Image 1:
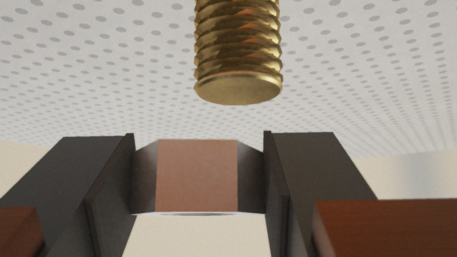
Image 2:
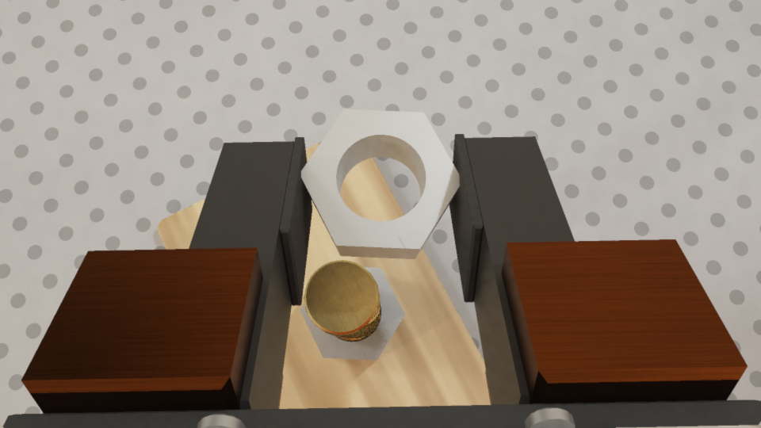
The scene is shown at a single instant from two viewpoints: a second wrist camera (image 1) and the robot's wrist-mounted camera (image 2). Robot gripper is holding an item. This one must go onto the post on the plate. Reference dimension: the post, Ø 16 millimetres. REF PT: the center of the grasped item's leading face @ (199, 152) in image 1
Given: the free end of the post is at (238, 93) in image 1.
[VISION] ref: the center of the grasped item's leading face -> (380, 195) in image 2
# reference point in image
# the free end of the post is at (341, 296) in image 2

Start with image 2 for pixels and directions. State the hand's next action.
Move the item 8.2 mm left and 19.8 mm down in the image. Then guide it straight on.
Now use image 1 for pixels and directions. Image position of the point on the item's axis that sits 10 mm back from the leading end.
(198, 197)
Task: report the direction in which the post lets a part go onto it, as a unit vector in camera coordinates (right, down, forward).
[-0.02, -0.97, 0.24]
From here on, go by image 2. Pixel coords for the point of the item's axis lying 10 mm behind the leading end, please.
(380, 182)
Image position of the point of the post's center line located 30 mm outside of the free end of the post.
(328, 278)
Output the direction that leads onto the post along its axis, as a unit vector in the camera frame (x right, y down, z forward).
[0.01, 0.23, 0.97]
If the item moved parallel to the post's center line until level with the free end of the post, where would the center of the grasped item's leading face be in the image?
(380, 203)
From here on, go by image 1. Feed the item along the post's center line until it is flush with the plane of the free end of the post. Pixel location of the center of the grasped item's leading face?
(199, 122)
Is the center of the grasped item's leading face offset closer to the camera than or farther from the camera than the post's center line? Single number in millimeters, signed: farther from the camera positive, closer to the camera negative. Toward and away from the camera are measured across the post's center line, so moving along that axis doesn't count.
+20.0
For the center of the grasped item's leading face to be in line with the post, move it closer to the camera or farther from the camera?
Closer
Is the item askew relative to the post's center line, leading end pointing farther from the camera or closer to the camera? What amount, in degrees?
Farther, 1 degree
